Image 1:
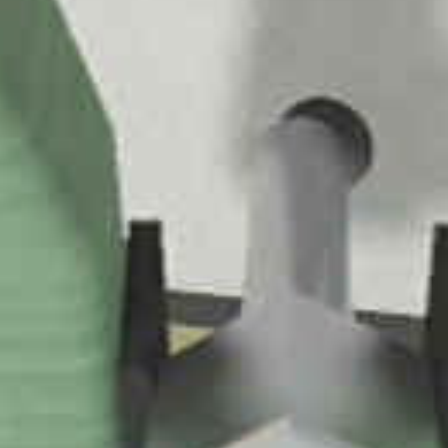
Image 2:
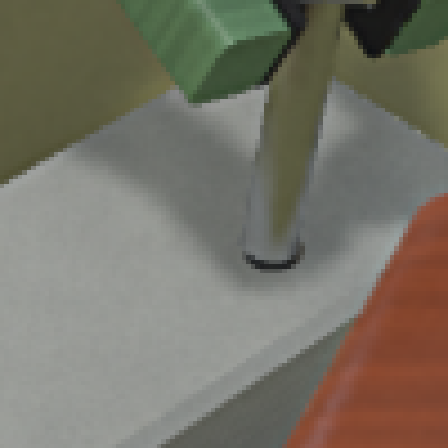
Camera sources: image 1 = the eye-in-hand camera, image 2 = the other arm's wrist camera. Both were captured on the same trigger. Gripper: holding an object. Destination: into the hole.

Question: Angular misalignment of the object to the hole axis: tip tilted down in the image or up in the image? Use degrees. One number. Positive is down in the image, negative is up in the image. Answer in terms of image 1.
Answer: -1
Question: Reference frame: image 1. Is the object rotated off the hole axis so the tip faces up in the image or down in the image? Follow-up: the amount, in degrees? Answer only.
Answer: 1° up
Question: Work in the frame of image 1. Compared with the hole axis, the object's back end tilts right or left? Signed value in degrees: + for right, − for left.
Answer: 15
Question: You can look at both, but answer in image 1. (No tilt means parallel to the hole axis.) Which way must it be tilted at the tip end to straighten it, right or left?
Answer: right
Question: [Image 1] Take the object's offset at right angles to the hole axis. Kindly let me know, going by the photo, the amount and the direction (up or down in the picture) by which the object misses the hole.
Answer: Down, 0.7 mm
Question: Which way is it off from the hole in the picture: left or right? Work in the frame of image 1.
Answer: Left
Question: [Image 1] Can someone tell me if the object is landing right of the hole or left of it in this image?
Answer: It's landing left of it.
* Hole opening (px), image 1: [324, 145]
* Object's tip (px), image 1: [299, 161]
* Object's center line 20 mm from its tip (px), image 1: [297, 291]
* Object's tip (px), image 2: [268, 248]
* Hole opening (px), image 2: [274, 251]
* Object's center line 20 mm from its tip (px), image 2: [296, 100]
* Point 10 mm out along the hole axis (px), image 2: [269, 186]
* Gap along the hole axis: 1.7 mm
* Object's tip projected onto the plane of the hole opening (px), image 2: [268, 258]
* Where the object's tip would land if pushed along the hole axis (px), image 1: [306, 152]
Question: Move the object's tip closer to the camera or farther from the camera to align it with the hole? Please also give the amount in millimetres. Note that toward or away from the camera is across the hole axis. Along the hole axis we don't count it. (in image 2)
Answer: 1.3 mm farther
